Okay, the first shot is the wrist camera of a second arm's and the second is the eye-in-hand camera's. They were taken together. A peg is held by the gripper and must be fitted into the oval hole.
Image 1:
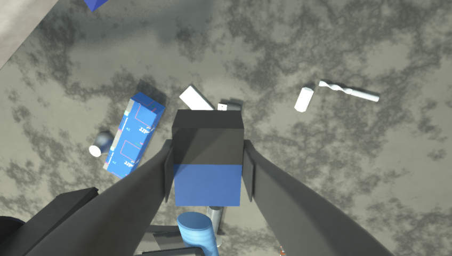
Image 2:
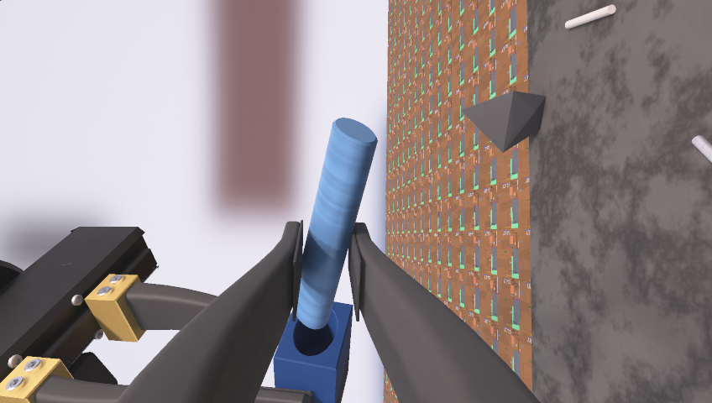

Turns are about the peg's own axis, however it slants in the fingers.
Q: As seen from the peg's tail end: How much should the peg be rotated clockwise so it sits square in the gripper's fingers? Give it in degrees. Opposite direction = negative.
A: 11

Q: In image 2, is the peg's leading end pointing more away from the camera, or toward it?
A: Away

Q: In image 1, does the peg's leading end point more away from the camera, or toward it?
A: Toward
